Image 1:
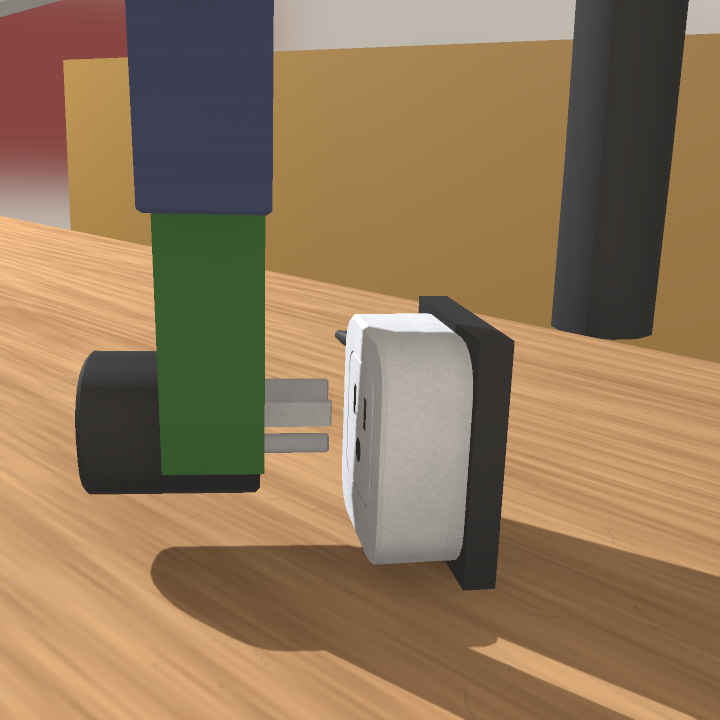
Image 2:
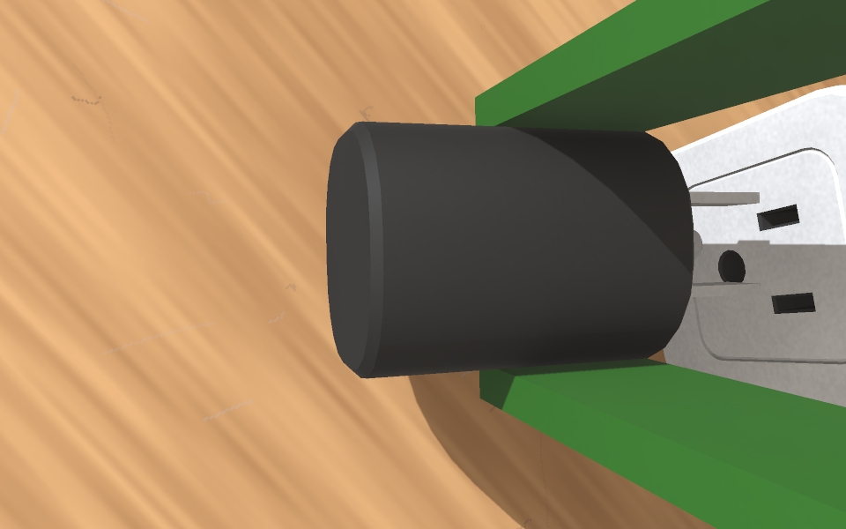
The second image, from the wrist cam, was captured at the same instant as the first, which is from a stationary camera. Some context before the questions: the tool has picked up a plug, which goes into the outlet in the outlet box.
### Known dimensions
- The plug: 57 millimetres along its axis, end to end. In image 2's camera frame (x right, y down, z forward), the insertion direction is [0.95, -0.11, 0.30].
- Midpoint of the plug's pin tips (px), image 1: (329, 421)
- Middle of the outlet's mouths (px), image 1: (358, 426)
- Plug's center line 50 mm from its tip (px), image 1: (119, 422)
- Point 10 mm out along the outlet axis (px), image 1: (317, 427)
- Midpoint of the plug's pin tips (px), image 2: (720, 244)
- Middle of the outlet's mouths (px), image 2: (758, 264)
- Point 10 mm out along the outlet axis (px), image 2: (705, 271)
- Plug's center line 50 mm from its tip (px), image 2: (400, 249)
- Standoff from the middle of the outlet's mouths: 6.7 mm
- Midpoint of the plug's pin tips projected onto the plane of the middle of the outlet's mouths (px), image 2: (755, 239)
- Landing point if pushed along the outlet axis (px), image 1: (356, 420)
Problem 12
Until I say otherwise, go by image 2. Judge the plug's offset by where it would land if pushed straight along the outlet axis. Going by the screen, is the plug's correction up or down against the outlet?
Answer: The correction is down on the screen.
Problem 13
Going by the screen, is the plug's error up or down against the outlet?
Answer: The error is up on the screen.
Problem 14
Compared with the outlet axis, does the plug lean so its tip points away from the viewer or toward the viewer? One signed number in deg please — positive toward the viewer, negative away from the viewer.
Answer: 0
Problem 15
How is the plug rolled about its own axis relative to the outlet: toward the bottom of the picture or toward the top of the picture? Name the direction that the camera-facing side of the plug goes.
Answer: Down
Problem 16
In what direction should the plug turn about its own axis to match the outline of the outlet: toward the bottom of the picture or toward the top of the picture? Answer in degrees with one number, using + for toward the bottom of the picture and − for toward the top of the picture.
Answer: -7
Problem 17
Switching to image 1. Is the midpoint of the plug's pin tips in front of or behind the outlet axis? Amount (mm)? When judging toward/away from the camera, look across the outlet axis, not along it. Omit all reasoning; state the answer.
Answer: Behind, 3.5 mm
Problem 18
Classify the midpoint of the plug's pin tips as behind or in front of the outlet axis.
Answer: Behind
